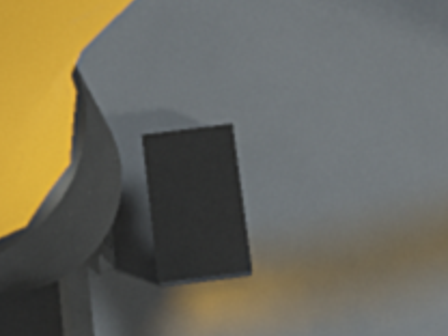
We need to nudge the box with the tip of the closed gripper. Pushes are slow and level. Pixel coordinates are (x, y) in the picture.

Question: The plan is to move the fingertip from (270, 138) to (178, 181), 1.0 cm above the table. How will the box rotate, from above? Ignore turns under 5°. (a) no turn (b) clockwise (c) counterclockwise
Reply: c

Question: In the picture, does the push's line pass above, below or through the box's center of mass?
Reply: Above it

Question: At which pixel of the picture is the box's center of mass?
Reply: (197, 206)

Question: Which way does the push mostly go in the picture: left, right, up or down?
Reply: left
